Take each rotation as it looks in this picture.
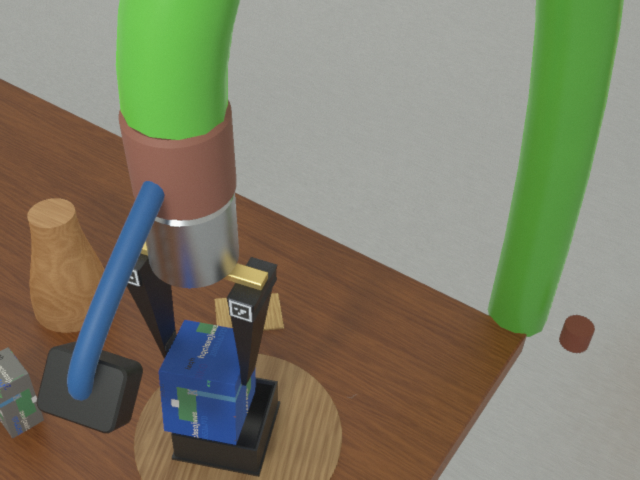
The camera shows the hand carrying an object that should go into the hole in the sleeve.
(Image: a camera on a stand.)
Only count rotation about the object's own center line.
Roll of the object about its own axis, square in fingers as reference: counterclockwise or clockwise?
counterclockwise

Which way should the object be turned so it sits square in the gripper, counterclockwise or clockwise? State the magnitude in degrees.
9.1° clockwise
